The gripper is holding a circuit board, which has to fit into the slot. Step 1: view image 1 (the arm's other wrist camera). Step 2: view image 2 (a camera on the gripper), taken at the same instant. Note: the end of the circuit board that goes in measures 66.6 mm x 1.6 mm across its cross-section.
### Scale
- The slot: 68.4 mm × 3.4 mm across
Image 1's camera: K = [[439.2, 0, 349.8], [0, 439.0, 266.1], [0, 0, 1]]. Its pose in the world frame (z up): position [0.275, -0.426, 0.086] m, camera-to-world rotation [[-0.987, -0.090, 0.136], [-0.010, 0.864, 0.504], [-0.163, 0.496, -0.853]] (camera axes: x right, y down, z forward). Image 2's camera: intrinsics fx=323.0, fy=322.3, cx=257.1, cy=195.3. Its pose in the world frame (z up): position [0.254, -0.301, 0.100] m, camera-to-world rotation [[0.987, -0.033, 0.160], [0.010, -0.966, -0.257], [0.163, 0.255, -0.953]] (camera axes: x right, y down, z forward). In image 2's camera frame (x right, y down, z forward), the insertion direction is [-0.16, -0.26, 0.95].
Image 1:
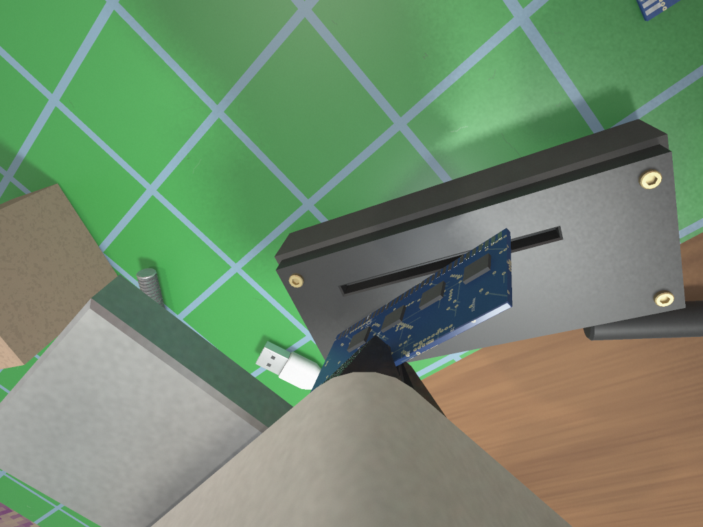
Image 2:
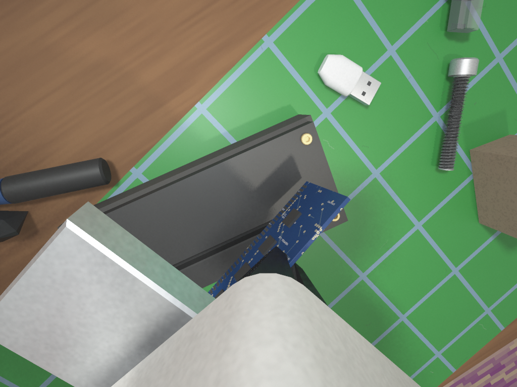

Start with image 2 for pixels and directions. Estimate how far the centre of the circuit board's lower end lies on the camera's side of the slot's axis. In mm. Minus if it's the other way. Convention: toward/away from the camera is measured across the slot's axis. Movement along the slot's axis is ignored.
1.8
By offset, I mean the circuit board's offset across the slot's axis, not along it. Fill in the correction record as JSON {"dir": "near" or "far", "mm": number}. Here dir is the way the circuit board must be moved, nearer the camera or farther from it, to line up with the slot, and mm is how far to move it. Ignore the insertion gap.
{"dir": "far", "mm": 1.8}
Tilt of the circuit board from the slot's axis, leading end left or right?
left
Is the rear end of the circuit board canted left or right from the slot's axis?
right
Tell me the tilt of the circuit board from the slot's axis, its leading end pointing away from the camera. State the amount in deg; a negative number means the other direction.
1
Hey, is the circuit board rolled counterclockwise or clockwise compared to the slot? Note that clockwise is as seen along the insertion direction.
counterclockwise
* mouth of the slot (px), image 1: (442, 264)
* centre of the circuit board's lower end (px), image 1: (411, 290)
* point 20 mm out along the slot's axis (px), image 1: (443, 300)
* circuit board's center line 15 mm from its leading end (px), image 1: (402, 321)
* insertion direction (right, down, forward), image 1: [0.16, -0.50, 0.85]
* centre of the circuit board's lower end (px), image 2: (255, 241)
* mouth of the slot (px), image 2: (233, 242)
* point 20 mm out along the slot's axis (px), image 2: (238, 262)
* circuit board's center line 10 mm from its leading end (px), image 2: (262, 249)
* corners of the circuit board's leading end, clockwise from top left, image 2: (304, 183), (306, 185), (205, 299), (202, 297)
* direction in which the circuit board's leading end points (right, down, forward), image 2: [-0.28, -0.20, 0.94]
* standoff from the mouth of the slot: 9.7 mm
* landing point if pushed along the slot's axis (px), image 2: (252, 232)
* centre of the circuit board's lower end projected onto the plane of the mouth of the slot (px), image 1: (413, 273)
